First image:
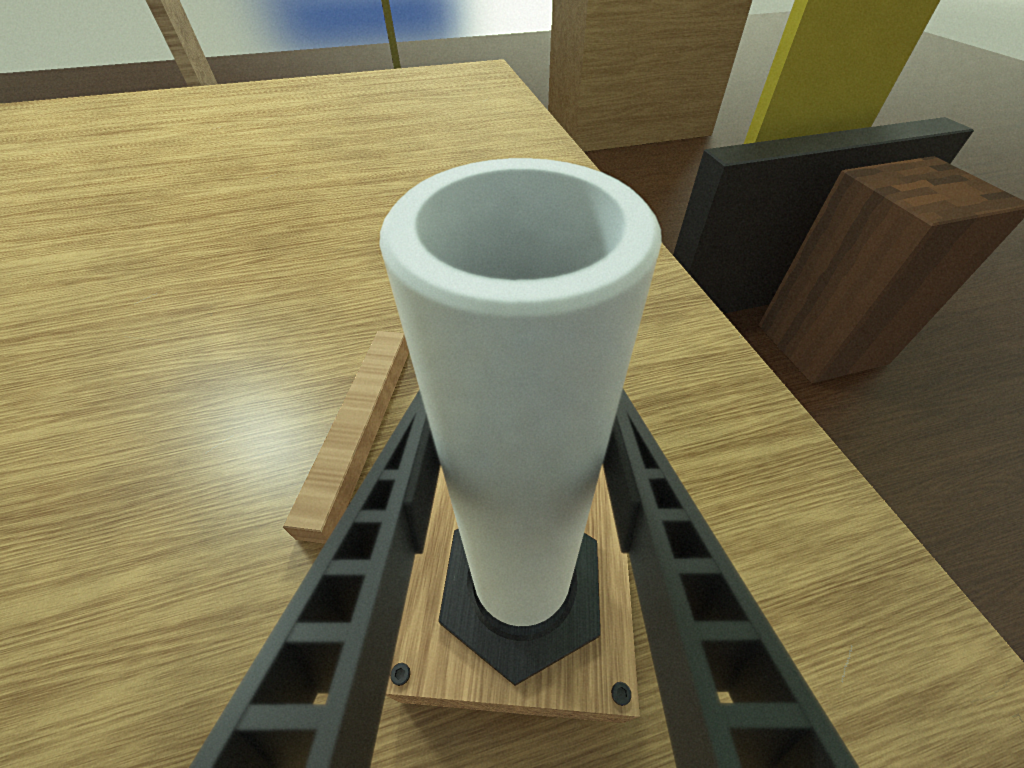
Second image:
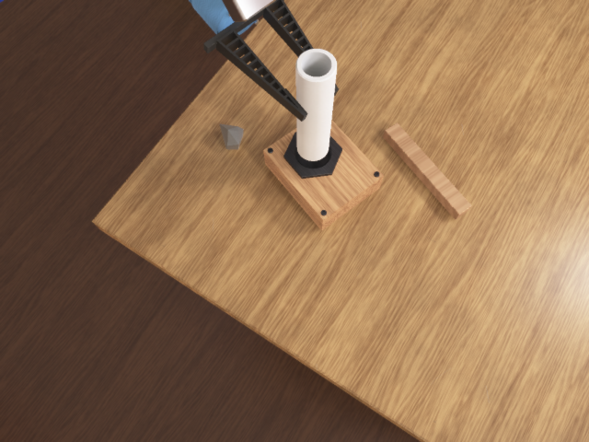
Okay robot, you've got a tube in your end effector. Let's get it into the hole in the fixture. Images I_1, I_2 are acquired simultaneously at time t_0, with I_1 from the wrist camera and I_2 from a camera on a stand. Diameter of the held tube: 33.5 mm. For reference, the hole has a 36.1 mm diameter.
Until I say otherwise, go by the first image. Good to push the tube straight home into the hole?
Yes. It's lined up and straight, so push it straight in.
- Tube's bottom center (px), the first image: x=522, y=572
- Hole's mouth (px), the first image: x=522, y=578
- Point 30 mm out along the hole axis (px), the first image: x=521, y=548
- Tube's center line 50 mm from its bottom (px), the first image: x=521, y=510
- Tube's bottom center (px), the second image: x=312, y=146
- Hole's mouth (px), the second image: x=313, y=152
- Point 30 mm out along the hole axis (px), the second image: x=313, y=137
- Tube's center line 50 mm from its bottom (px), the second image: x=313, y=120
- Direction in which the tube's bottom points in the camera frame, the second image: [0.02, 0.37, 0.93]
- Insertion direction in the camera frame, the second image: [0.02, 0.37, 0.93]
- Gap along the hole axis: 9.9 mm
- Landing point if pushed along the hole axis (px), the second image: x=312, y=151
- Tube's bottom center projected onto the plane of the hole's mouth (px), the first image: x=522, y=580
